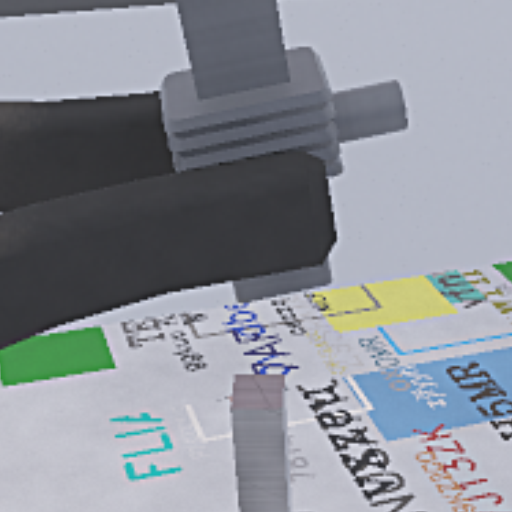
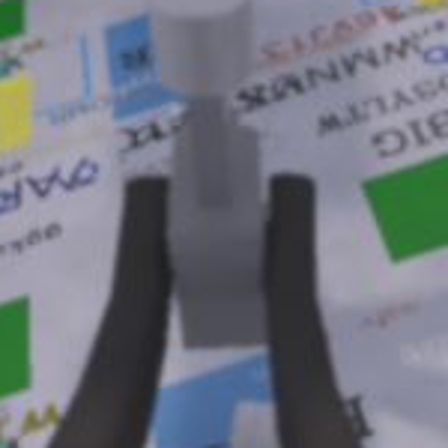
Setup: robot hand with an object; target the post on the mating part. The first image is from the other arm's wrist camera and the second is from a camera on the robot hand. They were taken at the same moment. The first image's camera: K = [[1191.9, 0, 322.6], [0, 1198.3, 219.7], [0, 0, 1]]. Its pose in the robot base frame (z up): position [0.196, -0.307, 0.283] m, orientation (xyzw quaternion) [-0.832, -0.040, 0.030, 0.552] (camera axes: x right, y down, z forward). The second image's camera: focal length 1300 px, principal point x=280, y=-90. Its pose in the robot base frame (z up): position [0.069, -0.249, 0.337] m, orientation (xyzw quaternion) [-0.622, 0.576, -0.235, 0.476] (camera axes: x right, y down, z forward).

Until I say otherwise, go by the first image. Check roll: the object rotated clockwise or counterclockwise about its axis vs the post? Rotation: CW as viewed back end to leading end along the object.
Counterclockwise
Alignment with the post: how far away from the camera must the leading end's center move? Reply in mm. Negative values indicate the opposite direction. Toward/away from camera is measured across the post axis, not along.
-2
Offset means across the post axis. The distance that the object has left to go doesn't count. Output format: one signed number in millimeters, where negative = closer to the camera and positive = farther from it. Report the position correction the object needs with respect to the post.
-2
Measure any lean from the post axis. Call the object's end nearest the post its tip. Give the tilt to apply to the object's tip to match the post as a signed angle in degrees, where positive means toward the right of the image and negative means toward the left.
-7°
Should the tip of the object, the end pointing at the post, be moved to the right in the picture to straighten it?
No
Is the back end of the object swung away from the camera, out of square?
No
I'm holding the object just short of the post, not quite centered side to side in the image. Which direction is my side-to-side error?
Rightward.
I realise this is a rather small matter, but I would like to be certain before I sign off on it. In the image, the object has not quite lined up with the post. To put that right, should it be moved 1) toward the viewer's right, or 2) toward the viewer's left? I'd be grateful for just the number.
2
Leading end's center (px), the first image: x=279, y=266
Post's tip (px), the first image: x=258, y=390
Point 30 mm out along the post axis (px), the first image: x=243, y=173
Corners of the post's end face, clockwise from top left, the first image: x=234, y=374, x=284, y=373, x=282, y=408, x=230, y=408
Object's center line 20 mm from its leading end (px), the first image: x=249, y=118
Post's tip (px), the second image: x=256, y=422
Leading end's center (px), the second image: x=226, y=312
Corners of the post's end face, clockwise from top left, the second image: x=237, y=401, x=284, y=404, x=277, y=444, x=228, y=441
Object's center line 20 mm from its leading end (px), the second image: x=217, y=202
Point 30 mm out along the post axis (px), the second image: x=231, y=247
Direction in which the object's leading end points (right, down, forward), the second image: [0.03, 0.81, 0.59]
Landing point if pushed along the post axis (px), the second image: x=240, y=401
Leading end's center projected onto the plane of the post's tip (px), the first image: x=284, y=376
